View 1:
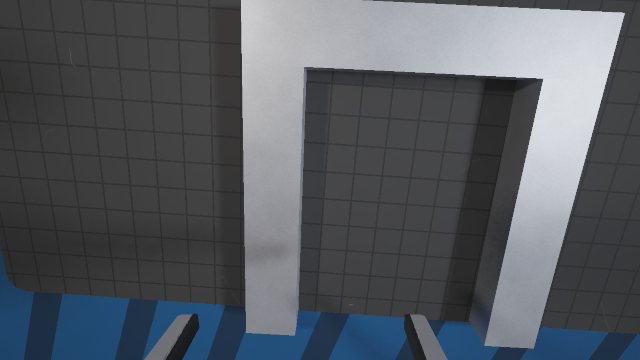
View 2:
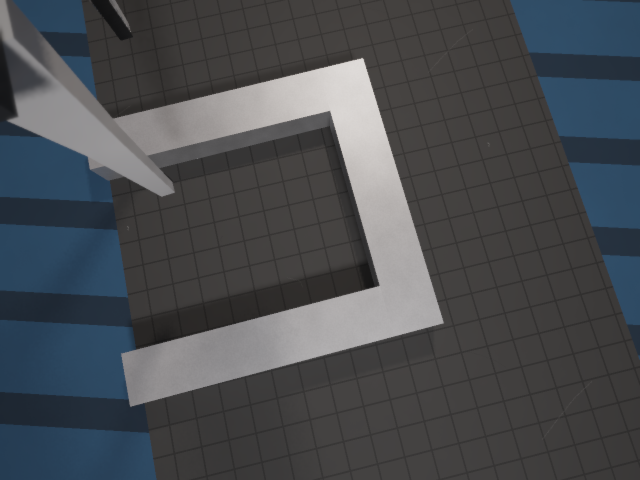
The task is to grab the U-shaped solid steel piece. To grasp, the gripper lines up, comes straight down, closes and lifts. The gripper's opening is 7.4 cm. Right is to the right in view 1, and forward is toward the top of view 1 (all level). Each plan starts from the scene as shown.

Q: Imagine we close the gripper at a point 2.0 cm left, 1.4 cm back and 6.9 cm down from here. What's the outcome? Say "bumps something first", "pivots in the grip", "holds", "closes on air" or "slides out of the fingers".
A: pivots in the grip

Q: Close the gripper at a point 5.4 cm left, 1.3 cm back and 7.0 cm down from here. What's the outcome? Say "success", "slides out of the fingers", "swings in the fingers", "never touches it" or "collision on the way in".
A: collision on the way in
